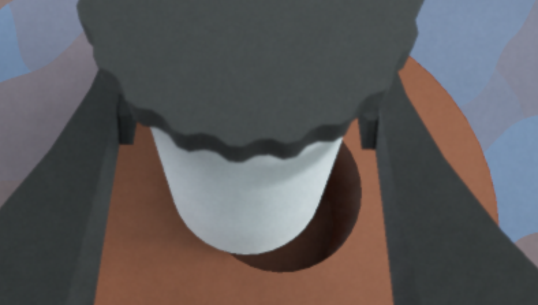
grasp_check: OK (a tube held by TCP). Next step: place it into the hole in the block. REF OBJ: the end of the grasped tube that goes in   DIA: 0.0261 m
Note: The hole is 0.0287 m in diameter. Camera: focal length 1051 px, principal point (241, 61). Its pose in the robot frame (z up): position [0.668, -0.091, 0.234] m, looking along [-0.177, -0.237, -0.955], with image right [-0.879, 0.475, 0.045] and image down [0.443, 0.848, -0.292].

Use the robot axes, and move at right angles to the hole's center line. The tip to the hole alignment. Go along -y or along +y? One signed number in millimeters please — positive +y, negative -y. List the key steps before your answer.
Move right ≈ 6.1 mm, along [-0.88, 0.48, 0.00]
Move toward the bottom of the picture ≈ 1.3 mm, along [0.48, 0.88, 0.00]
y: 6.1 × 0.48 + 1.3 × 0.88 = 4.1 mm
So: 4.1
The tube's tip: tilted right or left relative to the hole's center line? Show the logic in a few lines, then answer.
Tip at (246, 179)
50 mm back along its center line: (248, 96)
If it were straight, that would be at (265, 106)
The difference has a component of 17.5 px left
At about 7.8 px/mm, that's 17.5 / 7.8 = 2.2 mm
Its tail end leans asin(2.2 / 50) = 3° that way, so its tip points right
So: Right
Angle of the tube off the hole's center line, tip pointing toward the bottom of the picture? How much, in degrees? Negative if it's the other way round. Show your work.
Tip at (246, 179)
50 mm back along its center line: (248, 96)
If it were straight, that would be at (265, 106)
The difference has a component of 9.8 px toward the top of the picture
At about 7.57 px/mm, that's 9.8 / 7.57 = 1.3 mm
Its tail end leans asin(1.3 / 50) = 1° that way, so its tip points toward the bottom of the picture
So: 1
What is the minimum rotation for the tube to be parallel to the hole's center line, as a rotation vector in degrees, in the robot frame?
[-3, -2, 0]
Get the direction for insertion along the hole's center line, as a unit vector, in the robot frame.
[0.00, 0.00, -1.00]
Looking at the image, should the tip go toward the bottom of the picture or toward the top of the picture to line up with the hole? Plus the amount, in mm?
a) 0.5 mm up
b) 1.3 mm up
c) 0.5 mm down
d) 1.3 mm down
d
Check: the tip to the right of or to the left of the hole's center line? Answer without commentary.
Left
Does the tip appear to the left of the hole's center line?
Yes
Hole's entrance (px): (280, 189)
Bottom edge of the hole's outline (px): (281, 272)
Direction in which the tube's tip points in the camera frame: [0.00, 0.32, 0.95]
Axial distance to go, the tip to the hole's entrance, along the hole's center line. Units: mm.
Unclear from nearly end-on: roughly 0 to 10 mm. A side view would help.
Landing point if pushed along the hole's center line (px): (245, 181)
